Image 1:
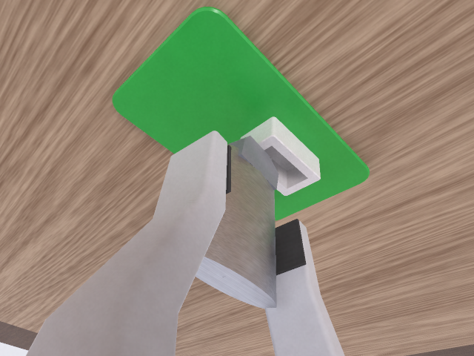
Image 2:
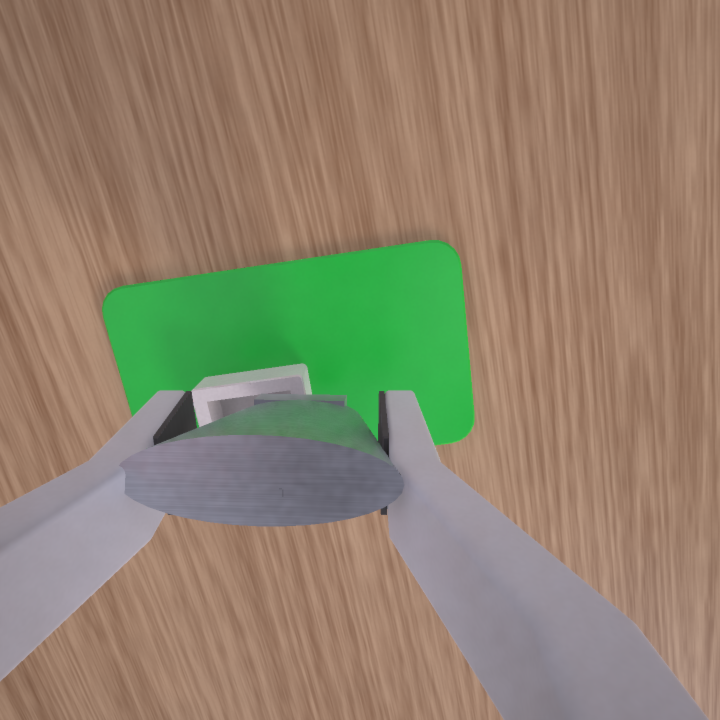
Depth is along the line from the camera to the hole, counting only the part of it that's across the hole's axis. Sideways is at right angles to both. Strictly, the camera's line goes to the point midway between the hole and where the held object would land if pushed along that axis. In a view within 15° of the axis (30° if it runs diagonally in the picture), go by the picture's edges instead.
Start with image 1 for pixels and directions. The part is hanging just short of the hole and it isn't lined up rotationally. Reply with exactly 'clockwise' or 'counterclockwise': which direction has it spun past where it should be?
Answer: clockwise
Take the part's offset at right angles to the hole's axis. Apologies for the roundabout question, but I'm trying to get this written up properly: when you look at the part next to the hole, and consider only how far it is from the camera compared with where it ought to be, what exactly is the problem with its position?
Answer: It's too close to the camera
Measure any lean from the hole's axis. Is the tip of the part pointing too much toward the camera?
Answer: Yes
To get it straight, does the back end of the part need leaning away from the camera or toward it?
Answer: Toward the camera
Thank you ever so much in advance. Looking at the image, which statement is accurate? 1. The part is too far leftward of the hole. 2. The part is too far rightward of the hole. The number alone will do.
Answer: 1
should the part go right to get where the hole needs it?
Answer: yes
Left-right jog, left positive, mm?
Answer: -10.3 mm
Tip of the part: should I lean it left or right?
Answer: Left.
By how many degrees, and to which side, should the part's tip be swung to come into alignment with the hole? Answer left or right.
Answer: 5 degrees, left
